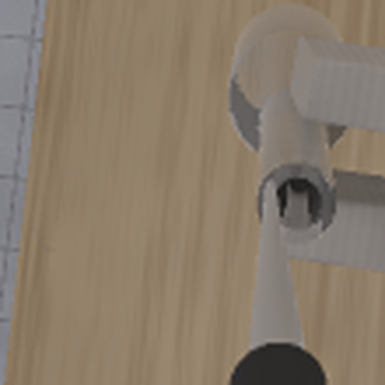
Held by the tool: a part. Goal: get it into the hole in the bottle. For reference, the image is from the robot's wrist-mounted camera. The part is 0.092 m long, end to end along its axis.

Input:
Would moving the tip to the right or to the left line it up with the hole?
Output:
Right
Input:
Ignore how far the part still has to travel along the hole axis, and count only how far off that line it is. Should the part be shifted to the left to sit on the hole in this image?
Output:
No
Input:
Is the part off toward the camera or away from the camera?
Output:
toward the camera
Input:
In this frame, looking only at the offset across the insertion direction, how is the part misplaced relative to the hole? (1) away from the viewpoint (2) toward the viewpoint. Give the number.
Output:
2
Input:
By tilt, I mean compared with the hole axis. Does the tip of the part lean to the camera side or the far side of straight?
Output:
It leans to the camera side, by 7°.
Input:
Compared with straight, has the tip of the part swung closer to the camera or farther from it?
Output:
closer
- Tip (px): (270,184)
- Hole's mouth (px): (296,203)
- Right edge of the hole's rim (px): (322,203)
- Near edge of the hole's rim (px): (296,177)
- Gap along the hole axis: 2.3 mm
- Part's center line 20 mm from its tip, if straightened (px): (269,235)
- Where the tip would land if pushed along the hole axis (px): (270,179)
